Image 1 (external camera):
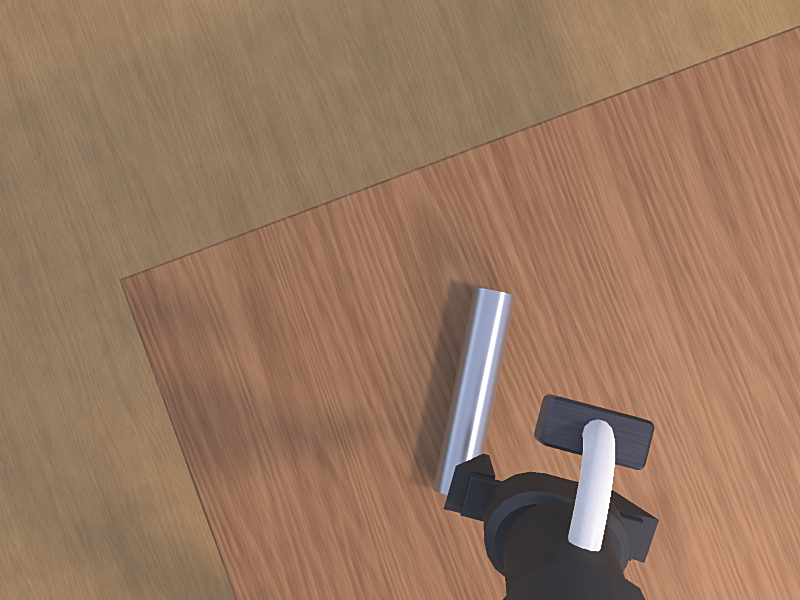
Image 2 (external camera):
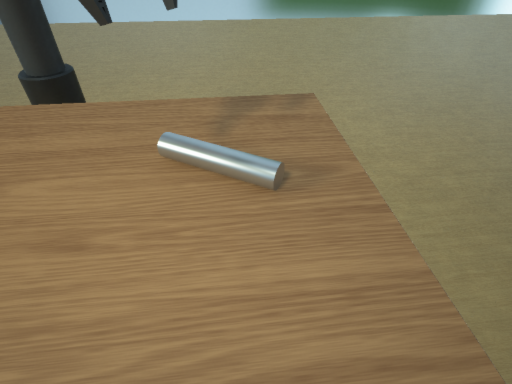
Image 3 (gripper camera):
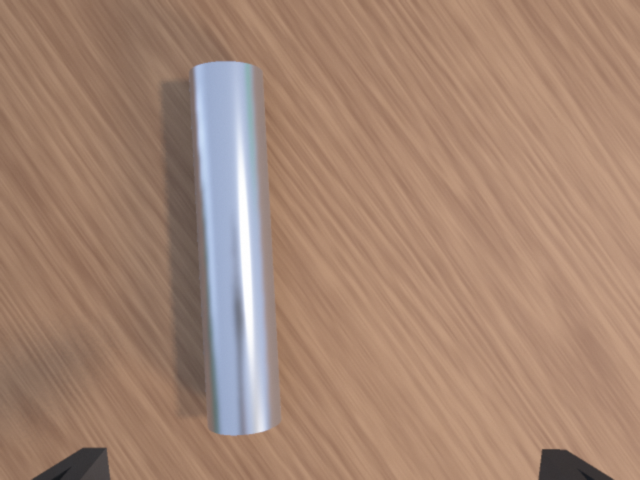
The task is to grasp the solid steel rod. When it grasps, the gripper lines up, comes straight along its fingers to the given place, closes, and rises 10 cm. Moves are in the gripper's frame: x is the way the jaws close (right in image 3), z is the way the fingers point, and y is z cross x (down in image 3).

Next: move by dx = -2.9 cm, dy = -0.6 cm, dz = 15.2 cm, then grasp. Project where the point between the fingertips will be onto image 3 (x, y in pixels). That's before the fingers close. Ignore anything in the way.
(255, 217)

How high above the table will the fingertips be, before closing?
1.3 cm

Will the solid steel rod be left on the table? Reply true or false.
false

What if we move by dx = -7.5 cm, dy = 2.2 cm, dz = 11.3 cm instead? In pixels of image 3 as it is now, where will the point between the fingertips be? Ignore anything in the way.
(118, 316)
